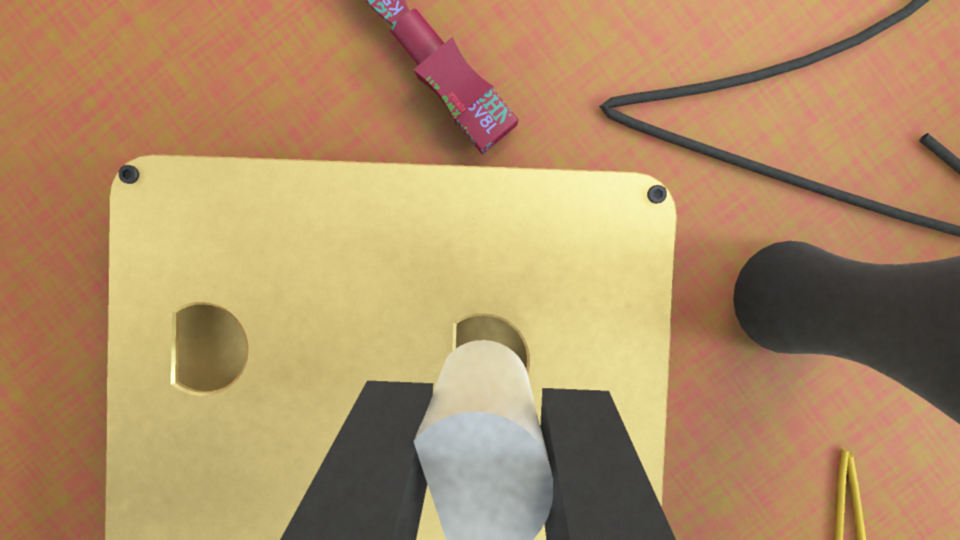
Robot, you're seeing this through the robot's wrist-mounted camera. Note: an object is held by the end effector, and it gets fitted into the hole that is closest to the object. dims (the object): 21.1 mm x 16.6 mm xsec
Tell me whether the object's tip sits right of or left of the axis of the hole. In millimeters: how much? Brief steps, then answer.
Leading end at (482,385), hole at (482,360)
Gap along the axis ≈ 21.8 mm
Pushed straight in, it lands at (484,368)
Its miss has a component of 1.8 px right
Scale that way ≈ 3.85 px/mm
Offset = 1.8 / 3.85 = 0.5 mm
Answer: right, 0.5 mm
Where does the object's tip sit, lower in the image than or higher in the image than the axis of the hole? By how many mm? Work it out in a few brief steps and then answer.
Leading end at (482,385), hole at (482,360)
Gap along the axis ≈ 21.8 mm
Pushed straight in, it lands at (484,368)
Its miss has a component of 7.4 px down in the image
Scale that way ≈ 3.82 px/mm
Offset = 7.4 / 3.82 = 1.9 mm
Answer: lower, 1.9 mm
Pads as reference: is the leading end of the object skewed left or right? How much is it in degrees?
0 deg
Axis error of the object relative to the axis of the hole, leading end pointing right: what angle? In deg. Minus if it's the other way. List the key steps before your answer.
Leading end at (482,385)
50 mm back along its center line: (478,452)
If it were straight, that would be at (478,452)
The difference has a component of 0.0 px right
At about 6.33 px/mm, that's 0.0 / 6.33 = 0.0 mm
Its tail end leans asin(0.0 / 50) = 0° that way
Answer: 0
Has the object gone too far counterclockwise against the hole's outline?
Yes
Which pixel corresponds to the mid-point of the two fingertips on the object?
(486,426)
